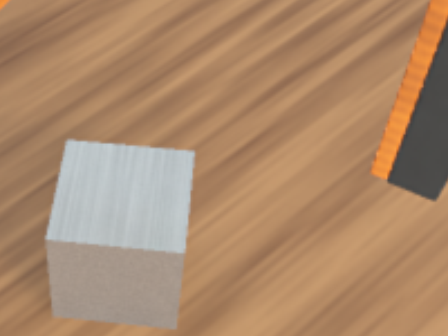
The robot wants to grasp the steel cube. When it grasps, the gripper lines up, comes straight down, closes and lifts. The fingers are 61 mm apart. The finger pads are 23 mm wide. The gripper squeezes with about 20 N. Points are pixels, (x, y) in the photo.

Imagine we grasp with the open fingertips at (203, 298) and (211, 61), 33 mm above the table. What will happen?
The fingers miss it, and close on air.
